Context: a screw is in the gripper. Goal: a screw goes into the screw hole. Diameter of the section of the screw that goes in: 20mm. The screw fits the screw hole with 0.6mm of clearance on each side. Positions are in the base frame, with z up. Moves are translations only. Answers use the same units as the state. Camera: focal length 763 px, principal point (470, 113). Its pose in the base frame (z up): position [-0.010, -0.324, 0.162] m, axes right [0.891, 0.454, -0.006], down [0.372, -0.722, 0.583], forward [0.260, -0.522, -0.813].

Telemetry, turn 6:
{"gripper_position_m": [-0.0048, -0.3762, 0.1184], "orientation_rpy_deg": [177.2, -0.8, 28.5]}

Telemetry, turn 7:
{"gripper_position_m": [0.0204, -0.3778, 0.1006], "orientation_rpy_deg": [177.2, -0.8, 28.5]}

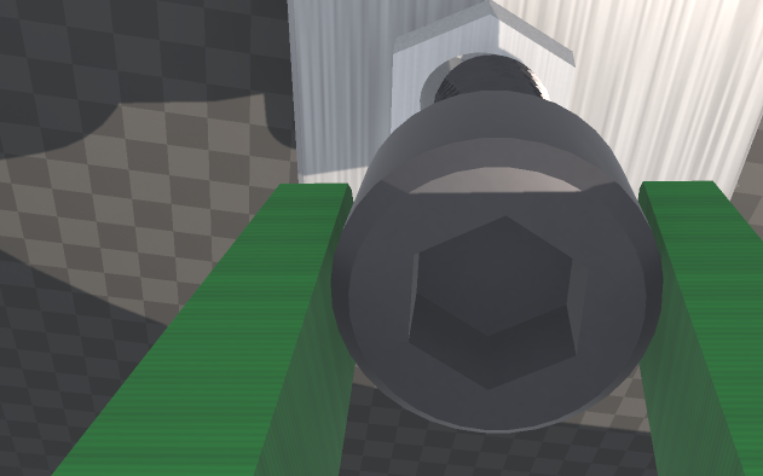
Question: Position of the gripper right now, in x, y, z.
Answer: [0.0204, -0.3778, 0.1006]
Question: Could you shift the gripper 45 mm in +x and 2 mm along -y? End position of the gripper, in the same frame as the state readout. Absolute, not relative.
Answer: [0.0654, -0.3798, 0.1006]
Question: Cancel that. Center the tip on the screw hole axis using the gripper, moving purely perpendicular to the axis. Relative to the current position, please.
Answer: [-0.0005, -0.0030, 0.0000]
